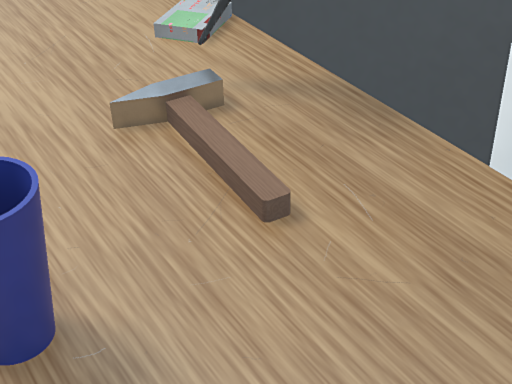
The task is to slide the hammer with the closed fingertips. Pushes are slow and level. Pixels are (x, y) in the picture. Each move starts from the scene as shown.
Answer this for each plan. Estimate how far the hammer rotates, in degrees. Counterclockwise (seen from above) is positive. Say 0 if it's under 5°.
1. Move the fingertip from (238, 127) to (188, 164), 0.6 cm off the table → -24
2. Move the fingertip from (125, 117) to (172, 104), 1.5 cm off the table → 0
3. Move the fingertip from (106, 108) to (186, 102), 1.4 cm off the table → 35
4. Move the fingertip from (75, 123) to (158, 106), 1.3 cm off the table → 0
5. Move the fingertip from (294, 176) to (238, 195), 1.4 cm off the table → -12
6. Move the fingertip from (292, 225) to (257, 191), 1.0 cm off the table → 0
